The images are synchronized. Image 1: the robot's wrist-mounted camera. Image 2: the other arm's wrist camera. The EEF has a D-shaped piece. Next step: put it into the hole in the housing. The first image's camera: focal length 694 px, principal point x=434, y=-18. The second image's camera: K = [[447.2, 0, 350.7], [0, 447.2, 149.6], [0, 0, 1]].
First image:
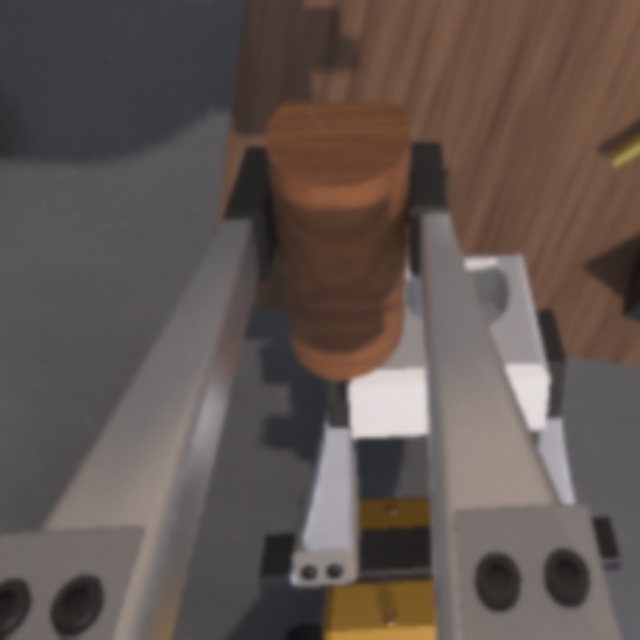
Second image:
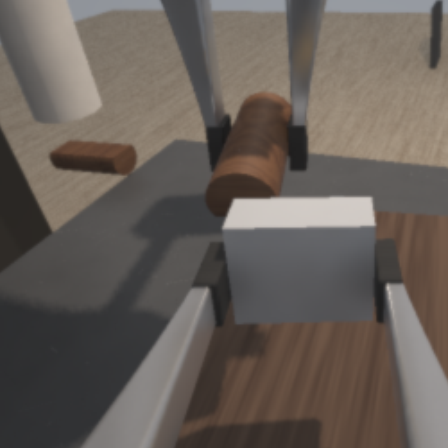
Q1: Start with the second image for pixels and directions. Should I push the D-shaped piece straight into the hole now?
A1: No. Tilt the D-shaped piece's tail end 11° away from the viewer, pivoting on its tip. Shift the D-shaped piece 33.4 mm to the right and 12.5 mm away from the viewer. Then push it straight in.
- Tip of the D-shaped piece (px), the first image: x=346, y=321
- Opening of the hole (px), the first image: x=456, y=285
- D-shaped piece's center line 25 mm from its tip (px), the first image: x=344, y=260
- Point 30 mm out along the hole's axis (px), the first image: x=458, y=201
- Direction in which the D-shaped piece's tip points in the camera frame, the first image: [-0.04, 0.84, 0.54]
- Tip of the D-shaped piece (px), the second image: x=241, y=201
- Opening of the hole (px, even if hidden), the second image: x=316, y=256
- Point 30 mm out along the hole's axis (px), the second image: x=319, y=216
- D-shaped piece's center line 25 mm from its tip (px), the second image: x=252, y=164
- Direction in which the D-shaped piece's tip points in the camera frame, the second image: [0.00, 0.57, -0.82]
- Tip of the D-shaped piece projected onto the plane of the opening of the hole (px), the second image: x=236, y=215
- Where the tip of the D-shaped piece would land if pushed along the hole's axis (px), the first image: x=348, y=350
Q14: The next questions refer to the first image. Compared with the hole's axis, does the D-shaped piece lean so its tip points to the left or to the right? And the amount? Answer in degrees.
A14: 2° left
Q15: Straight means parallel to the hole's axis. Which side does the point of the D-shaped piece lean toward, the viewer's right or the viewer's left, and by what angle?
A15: The viewer's left, 2°
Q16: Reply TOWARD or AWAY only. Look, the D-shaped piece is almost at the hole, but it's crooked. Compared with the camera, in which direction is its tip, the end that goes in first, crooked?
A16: AWAY
